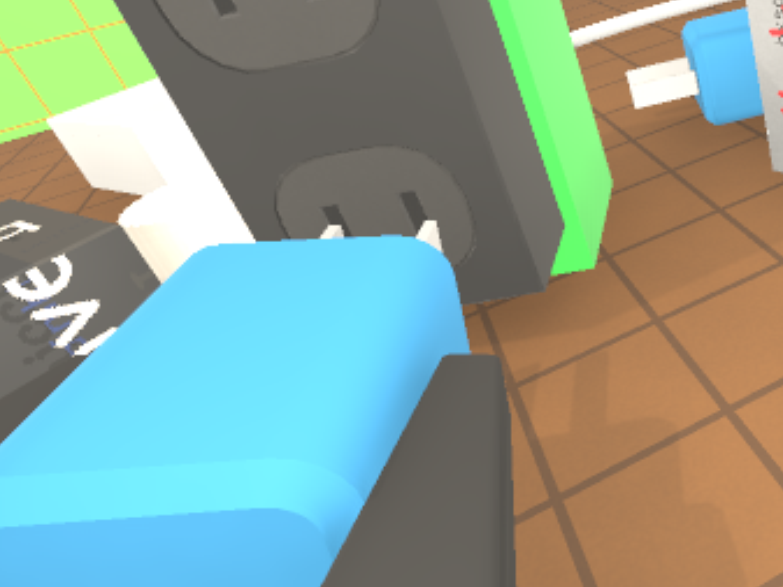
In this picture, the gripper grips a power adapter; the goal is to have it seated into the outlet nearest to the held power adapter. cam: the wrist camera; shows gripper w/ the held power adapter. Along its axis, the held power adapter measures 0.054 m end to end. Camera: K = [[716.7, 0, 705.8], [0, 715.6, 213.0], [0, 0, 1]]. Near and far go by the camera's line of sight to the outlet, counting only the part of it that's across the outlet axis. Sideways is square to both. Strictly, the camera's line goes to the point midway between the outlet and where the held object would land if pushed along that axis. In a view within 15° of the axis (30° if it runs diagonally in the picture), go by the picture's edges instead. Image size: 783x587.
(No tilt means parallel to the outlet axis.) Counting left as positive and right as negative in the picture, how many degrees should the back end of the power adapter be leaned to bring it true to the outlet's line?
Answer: 3°
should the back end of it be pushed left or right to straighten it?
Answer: left
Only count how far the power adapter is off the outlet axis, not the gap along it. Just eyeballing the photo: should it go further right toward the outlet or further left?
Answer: It should go further left.
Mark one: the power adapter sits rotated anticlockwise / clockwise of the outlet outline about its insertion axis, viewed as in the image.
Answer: clockwise
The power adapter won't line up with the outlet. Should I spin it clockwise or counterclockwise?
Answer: Spin it 11° counterclockwise.
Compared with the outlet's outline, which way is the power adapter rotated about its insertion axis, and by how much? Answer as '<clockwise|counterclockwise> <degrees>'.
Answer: clockwise 11
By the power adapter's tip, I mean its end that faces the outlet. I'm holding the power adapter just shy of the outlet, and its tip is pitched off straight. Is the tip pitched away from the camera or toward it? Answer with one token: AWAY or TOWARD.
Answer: AWAY
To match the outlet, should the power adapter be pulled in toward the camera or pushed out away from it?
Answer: Pushed out
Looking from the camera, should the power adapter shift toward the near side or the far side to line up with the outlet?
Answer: Far side
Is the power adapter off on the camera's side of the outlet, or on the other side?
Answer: the camera's side
